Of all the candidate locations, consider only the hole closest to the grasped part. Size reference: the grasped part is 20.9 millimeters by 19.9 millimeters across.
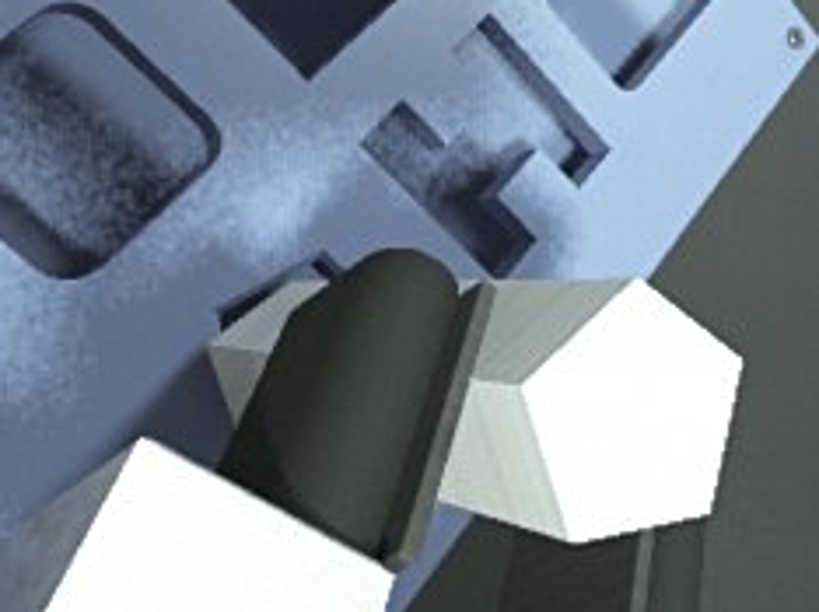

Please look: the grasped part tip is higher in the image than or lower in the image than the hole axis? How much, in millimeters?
2 mm lower
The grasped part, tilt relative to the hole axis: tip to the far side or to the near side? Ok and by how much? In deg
1.1° to the far side
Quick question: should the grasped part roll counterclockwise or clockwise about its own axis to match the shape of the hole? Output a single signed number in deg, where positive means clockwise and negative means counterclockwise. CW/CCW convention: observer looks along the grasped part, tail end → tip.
8.9
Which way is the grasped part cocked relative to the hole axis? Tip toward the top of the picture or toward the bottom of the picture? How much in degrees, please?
2.8° up
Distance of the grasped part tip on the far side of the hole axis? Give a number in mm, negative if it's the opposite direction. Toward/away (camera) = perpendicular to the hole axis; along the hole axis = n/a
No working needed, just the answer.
-3
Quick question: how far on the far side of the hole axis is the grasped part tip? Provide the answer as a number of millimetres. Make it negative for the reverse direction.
-3
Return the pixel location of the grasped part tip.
(289, 363)
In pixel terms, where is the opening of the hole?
(309, 350)
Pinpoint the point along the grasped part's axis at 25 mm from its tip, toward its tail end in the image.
(358, 373)
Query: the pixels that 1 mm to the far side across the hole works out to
7.3
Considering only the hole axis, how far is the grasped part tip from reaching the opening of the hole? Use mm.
2 mm
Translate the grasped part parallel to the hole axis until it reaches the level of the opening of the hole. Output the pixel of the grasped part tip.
(284, 363)
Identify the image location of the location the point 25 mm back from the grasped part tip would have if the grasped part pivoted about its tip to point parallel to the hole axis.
(363, 363)
